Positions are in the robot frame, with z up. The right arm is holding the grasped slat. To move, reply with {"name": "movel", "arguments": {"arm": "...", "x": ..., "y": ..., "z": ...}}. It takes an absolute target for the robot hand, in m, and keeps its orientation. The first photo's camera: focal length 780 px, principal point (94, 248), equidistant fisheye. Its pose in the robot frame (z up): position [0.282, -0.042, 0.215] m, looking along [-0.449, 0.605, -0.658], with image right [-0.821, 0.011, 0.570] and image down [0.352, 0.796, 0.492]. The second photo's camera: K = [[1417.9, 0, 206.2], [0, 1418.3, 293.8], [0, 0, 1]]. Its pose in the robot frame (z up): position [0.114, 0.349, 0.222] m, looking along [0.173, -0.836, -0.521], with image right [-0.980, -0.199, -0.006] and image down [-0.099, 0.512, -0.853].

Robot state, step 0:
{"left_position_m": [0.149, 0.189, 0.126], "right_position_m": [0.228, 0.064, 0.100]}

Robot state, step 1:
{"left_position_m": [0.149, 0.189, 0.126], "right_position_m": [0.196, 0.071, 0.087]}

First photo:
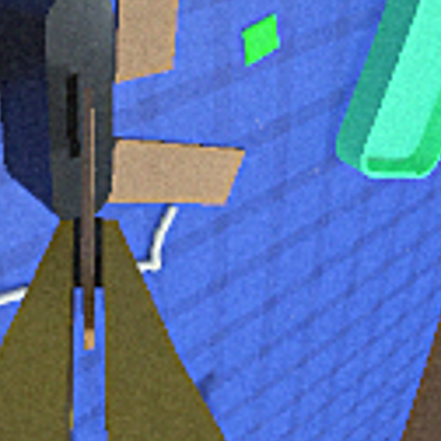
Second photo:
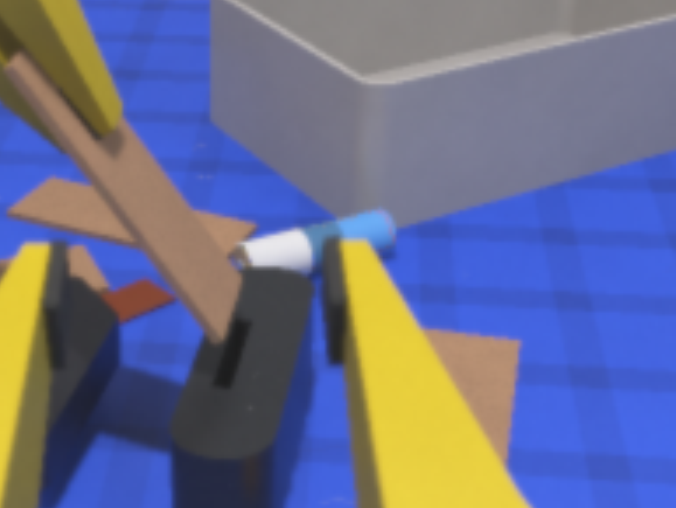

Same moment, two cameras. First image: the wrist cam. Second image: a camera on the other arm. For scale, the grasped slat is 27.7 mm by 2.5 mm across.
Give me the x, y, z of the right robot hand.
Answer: [0.196, 0.071, 0.087]

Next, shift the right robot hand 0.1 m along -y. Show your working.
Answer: Now at [0.196, 0.071, 0.087]
Move by [0.000, -0.100, 0.000]
x: 0.196 + 0.000 = 0.196
y: 0.071 - 0.100 = -0.029
z: 0.087 + 0.000 = 0.087
=> {"name": "movel", "arguments": {"arm": "right", "x": 0.196, "y": -0.029, "z": 0.087}}
